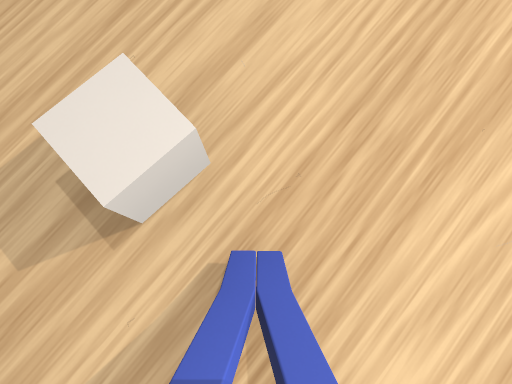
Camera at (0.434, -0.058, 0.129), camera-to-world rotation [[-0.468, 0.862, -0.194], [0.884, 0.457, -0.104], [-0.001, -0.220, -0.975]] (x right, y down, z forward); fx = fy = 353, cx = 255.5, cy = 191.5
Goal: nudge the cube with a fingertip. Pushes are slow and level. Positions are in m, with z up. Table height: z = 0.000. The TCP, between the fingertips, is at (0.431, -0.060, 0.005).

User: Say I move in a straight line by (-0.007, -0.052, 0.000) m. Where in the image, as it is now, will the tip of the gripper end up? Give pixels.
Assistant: (138, 175)

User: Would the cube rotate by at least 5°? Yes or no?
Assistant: Yes

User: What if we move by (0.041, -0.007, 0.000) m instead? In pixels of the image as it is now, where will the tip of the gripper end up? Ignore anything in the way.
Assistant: (178, 364)
